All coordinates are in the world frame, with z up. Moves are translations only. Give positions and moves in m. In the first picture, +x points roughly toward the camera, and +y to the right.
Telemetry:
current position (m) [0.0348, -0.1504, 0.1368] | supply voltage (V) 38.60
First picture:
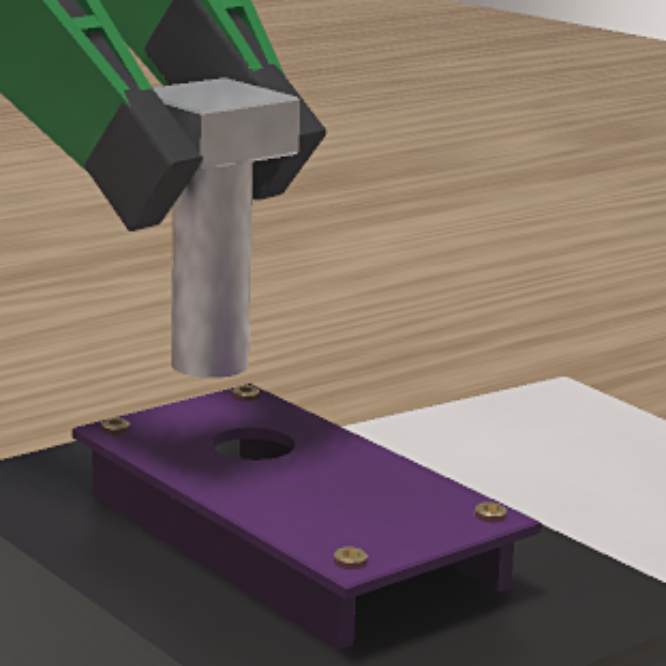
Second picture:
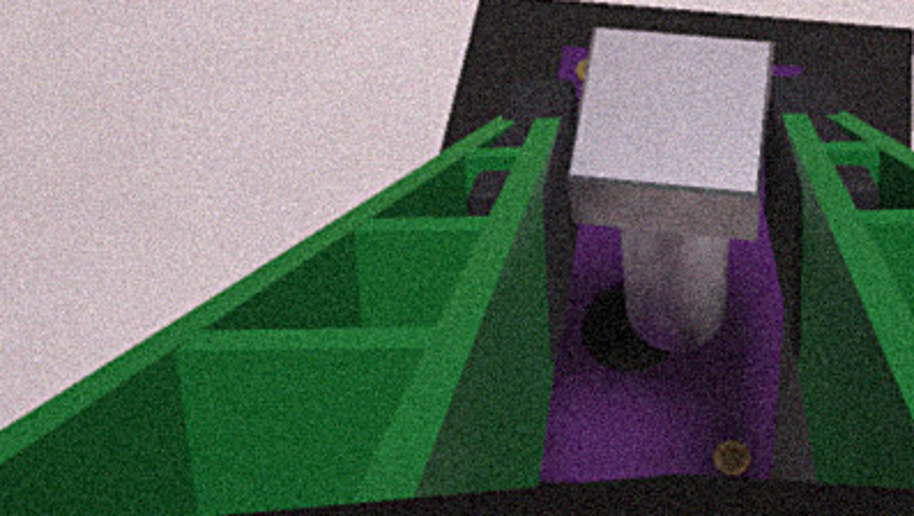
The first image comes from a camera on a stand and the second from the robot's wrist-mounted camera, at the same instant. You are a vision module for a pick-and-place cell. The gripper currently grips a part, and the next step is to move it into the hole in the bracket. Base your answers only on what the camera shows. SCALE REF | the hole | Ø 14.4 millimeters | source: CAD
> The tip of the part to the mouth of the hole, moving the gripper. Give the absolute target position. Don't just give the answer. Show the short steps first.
Now at [0.0348, -0.1504, 0.1368]
Move by [-0.0025, 0.0074, -0.0148]
x: 0.0348 - 0.0025 = 0.0323
y: -0.1504 + 0.0074 = -0.1430
z: 0.1368 - 0.0148 = 0.1220
So: [0.0323, -0.1430, 0.1220]

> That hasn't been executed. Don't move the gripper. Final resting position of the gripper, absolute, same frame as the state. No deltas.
[0.0348, -0.1504, 0.1368]
